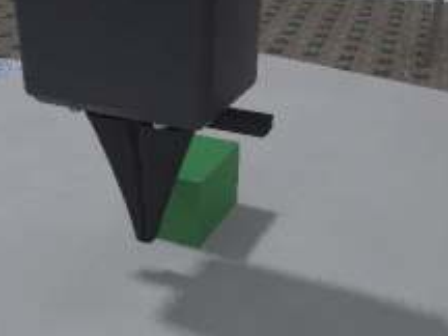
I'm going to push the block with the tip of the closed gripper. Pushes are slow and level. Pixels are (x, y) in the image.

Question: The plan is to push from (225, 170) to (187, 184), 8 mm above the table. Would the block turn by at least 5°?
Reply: Yes
